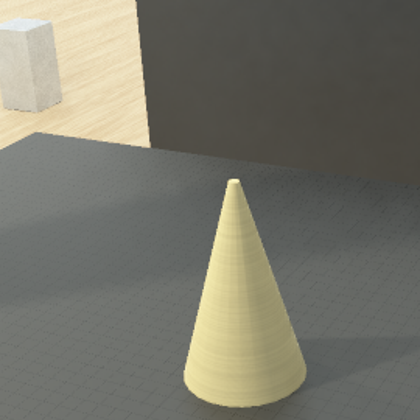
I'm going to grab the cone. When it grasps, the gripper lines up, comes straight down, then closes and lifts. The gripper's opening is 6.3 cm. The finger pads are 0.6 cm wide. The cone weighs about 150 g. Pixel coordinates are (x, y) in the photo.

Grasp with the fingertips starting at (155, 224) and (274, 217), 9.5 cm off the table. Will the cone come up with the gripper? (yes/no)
yes
